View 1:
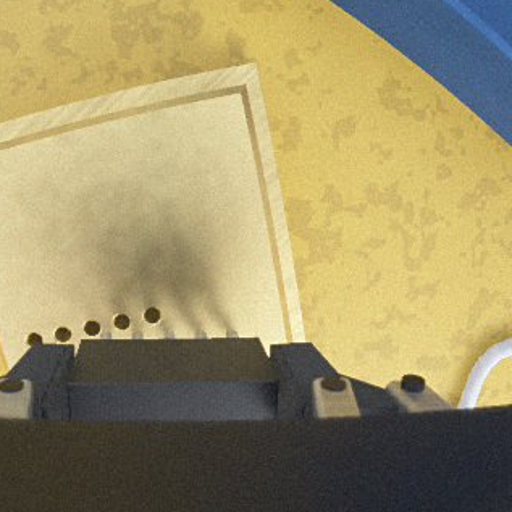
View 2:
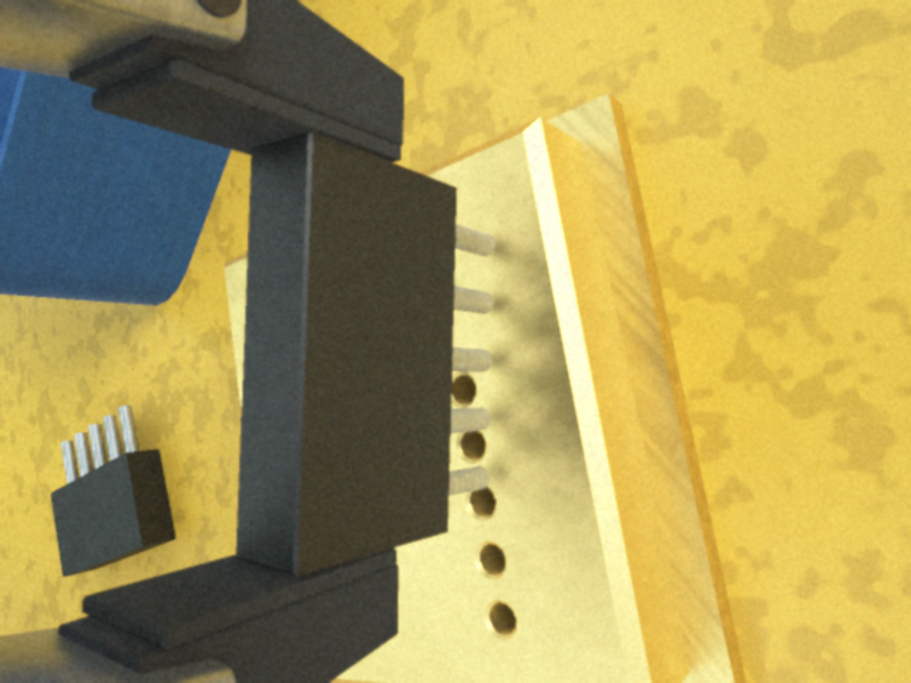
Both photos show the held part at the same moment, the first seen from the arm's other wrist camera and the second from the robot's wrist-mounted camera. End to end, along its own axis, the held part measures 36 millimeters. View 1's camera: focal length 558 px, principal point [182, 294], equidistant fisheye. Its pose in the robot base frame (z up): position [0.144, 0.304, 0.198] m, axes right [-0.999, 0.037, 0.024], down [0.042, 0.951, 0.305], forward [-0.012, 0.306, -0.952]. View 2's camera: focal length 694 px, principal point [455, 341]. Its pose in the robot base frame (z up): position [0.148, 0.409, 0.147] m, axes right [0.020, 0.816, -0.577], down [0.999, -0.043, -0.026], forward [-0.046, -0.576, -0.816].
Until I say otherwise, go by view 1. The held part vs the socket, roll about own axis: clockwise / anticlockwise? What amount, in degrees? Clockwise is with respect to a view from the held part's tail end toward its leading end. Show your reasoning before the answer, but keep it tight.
Across its leading end, its midline runs from [100, 337] to [237, 335]
Matched to the socket, that would run from [102, 350] to [236, 321]
So it's rolled about 12° clockwise
Answer: clockwise, 12°
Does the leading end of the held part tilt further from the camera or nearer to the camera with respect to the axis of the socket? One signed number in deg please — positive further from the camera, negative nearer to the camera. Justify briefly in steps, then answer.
If it were straight, the held part would be seen about 22° from end-on
It's seen about 21° from end-on
Its tail end leans 22 - 21 = 1° nearer to the camera, so its leading end points further from the camera
Answer: 1
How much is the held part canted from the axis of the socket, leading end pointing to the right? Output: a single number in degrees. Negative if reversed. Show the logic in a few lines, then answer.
Leading end at [169, 336]
30 mm back along its center line: [172, 389]
If it were straight, that would be at [169, 391]
The difference has a component of 2.9 px to the right
At about 4.9 px/mm, that's 2.9 / 4.9 = 0.6 mm
Its tail end leans asin(0.6 / 30) = 1° that way, so its leading end points to the left
Answer: -1
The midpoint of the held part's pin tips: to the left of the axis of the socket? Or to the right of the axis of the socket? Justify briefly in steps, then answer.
Leading end at [169, 336], socket at [91, 329]
Gap along the axis ≈ 1.8 mm
Pushed straight in, it lands at [169, 333]
Its miss has a component of 77.0 px to the right
Scale that way ≈ 3.9 px/mm
Offset = 77.0 / 3.9 = 19.7 mm
Answer: right
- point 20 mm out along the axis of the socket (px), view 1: [80, 361]
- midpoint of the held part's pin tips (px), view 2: [483, 360]
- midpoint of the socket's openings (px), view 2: [480, 502]
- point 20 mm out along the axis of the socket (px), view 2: [386, 529]
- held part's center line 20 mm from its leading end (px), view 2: [385, 355]
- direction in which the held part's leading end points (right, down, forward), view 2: [0.59, 0.05, 0.81]
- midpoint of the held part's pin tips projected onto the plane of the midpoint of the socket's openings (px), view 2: [490, 360]
